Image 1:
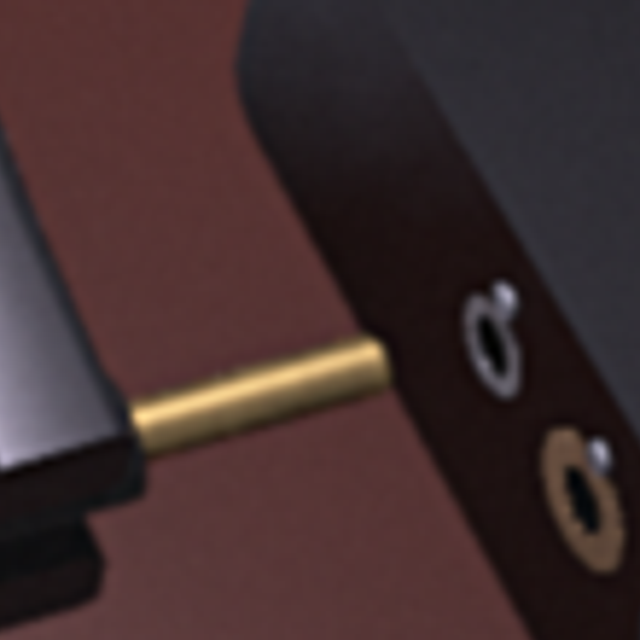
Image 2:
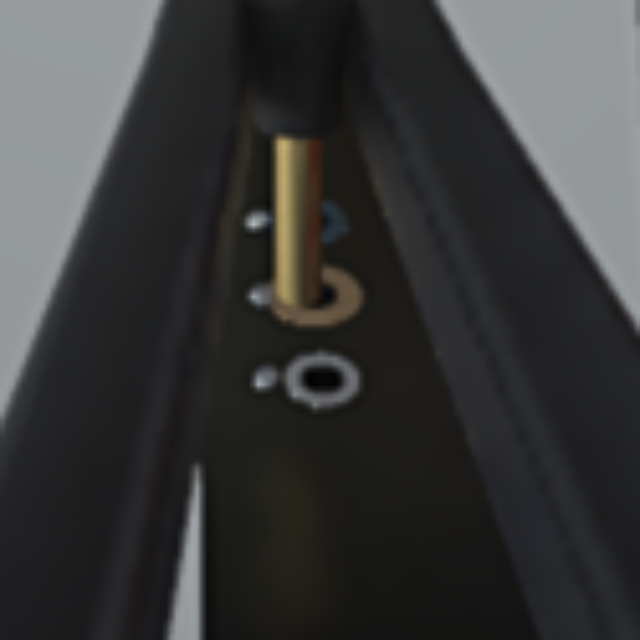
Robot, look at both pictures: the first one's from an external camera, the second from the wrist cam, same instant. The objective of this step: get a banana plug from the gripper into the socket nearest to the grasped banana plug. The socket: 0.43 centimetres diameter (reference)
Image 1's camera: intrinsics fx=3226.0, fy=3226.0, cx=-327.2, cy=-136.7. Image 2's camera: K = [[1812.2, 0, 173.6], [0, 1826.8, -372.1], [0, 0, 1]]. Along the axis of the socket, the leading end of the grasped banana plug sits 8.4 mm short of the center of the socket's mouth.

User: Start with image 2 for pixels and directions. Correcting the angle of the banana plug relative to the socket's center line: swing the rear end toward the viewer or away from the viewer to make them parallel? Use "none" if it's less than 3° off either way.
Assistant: none
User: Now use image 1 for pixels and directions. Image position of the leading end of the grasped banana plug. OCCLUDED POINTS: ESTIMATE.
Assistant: [380, 362]
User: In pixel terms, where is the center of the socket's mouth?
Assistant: [492, 345]
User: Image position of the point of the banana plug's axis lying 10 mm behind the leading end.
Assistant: [237, 403]
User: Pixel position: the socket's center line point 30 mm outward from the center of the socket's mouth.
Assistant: [65, 469]
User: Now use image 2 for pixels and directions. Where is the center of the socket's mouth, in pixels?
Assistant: [322, 379]
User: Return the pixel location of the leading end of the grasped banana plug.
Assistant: [299, 298]
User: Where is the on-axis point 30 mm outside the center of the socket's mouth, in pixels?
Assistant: [320, 75]
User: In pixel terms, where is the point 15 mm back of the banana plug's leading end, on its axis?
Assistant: [298, 145]
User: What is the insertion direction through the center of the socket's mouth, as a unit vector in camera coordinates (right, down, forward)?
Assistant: [0.03, 0.96, 0.27]
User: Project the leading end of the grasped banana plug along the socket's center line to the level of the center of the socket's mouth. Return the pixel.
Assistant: [300, 380]
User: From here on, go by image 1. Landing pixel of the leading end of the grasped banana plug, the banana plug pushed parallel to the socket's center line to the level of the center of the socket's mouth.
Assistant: [498, 328]
